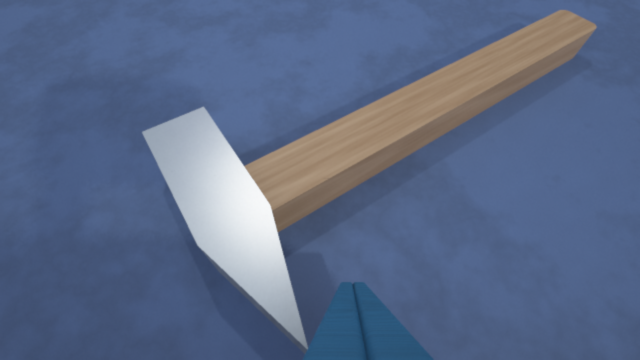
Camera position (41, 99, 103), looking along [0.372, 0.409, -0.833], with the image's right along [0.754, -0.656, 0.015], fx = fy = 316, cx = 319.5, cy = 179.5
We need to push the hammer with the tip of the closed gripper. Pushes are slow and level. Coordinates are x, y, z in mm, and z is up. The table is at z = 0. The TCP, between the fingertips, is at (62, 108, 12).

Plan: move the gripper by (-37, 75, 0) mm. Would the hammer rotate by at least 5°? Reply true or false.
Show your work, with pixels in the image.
The push goes from (351, 299) to (114, 196).
In the image, it goes mostly left.
The center of mass is at (259, 189).
The push's line passes below the center of mass.
Pushing left, below the center of mass, turns it clockwise.
Answer: true
